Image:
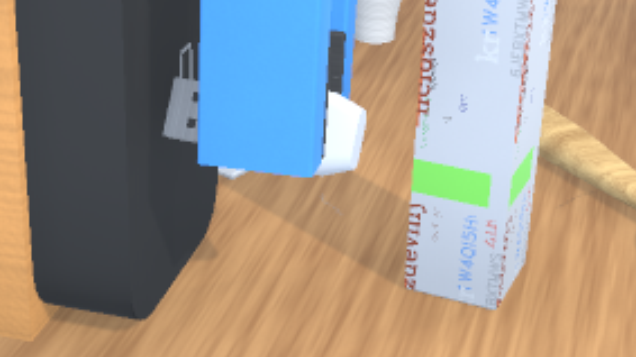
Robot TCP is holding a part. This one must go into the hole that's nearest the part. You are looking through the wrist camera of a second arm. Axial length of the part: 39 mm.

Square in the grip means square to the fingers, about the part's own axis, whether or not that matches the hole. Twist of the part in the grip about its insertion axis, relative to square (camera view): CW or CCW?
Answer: CW

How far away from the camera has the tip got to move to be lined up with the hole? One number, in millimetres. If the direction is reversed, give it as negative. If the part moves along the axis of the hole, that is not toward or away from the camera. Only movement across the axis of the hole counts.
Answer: 8.4

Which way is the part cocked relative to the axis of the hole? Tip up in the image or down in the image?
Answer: Up

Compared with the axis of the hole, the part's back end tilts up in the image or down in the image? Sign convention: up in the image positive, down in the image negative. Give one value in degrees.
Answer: -2.0

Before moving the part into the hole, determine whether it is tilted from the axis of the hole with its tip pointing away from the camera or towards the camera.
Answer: Away

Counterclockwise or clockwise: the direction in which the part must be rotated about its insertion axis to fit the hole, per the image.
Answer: counterclockwise

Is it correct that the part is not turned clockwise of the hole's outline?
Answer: No
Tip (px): (172, 107)
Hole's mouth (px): (185, 79)
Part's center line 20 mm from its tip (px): (264, 123)
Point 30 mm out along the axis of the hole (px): (326, 96)
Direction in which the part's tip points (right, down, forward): [-0.92, -0.17, 0.35]
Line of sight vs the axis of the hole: 72.1 deg

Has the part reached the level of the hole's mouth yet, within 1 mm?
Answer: Yes
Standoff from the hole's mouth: 0.5 mm
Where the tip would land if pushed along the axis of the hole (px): (169, 107)
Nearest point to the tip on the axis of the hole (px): (188, 79)
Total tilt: 4.5 deg
